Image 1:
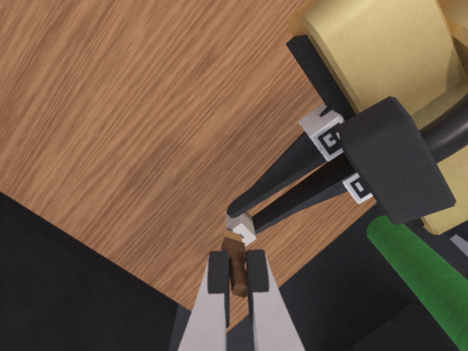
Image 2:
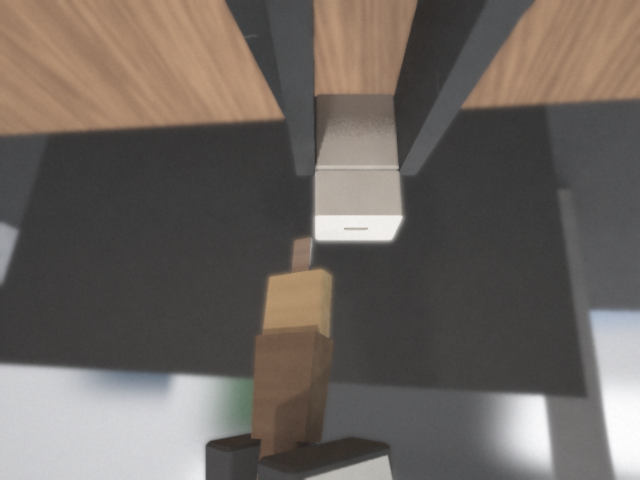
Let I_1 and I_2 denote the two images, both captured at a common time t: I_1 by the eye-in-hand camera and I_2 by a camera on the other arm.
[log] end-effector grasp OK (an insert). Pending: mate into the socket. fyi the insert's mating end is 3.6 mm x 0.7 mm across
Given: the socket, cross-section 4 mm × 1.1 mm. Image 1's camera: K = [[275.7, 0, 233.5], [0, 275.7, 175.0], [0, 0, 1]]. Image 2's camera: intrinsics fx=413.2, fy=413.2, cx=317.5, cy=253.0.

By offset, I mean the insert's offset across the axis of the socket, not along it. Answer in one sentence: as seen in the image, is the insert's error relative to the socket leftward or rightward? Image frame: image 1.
Its error is leftward.

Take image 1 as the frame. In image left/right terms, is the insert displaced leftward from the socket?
Yes

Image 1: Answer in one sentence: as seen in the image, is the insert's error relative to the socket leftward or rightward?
Its error is leftward.

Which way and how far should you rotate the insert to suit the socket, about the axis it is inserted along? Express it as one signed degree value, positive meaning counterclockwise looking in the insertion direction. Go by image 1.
-28°

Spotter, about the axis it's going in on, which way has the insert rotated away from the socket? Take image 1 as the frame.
Counterclockwise

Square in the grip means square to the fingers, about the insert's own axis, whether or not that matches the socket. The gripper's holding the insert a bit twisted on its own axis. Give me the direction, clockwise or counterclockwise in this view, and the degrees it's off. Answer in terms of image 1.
Clockwise, 24°

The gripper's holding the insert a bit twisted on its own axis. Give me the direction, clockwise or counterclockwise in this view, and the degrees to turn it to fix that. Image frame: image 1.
Counterclockwise, 24°

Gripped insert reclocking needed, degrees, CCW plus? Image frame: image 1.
+24°

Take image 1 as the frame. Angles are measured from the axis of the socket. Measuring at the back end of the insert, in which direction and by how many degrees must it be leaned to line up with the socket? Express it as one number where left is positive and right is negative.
+3°

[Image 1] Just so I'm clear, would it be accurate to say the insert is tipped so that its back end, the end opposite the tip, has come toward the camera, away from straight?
Yes

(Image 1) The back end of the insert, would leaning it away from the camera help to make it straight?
Yes

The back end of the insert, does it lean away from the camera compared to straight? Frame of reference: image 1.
No

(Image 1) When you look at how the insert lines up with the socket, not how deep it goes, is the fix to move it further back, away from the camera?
Yes
